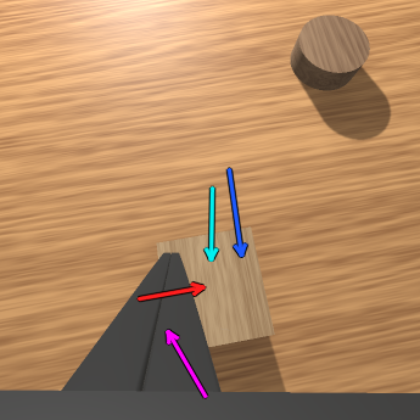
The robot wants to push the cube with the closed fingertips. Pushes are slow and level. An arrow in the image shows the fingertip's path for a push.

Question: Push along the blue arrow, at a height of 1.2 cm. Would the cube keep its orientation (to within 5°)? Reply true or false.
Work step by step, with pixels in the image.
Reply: The push goes from (229, 169) to (241, 255).
In the image, it goes mostly down.
The center of mass is at (210, 285).
The push's line passes right of the center of mass.
Pushing down, right of the center of mass, turns it clockwise.
Answer: false
